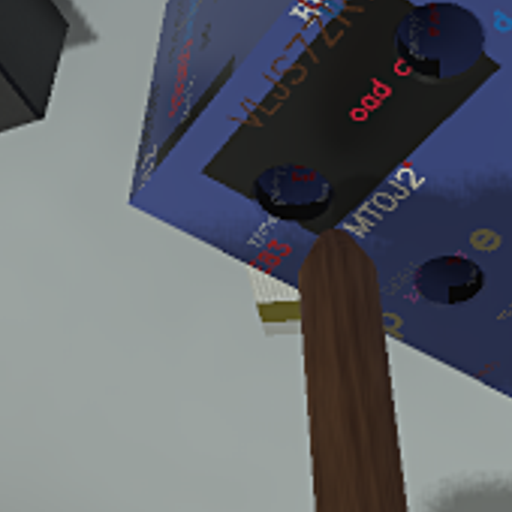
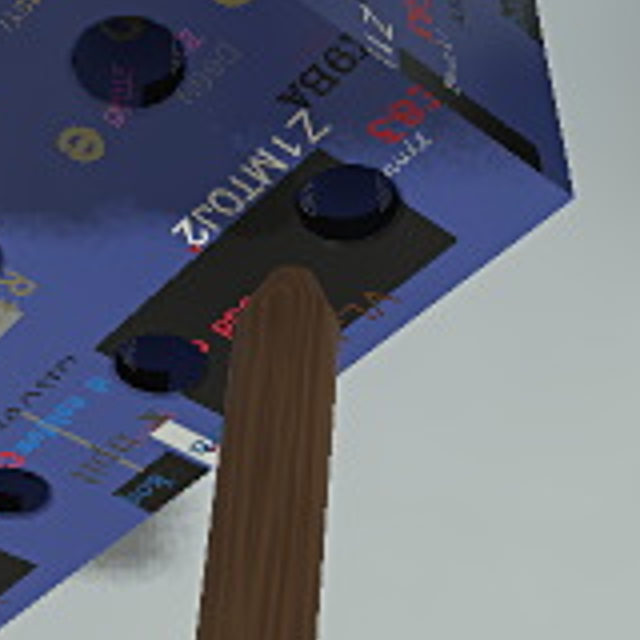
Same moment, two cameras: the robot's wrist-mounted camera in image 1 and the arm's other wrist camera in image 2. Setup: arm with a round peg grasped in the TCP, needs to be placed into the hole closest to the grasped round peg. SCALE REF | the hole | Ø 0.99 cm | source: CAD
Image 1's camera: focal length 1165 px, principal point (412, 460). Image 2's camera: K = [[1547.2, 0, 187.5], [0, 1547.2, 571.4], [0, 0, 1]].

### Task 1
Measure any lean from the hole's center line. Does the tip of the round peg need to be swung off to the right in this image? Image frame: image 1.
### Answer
Yes.
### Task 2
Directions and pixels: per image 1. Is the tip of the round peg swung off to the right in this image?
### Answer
No.
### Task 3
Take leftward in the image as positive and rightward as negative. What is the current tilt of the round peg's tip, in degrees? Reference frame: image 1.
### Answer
6°
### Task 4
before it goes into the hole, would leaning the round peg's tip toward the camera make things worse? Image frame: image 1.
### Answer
no
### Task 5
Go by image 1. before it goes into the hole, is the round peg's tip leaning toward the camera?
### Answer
no
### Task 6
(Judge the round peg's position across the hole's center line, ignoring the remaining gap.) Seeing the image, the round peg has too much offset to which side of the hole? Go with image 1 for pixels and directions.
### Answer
The right
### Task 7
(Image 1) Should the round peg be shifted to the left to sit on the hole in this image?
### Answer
Yes
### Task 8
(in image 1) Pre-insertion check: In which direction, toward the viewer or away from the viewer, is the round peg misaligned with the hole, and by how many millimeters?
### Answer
Toward the viewer, 1.6 mm
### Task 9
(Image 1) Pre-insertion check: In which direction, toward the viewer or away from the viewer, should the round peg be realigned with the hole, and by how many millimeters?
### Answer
Away from the viewer, 1.6 mm
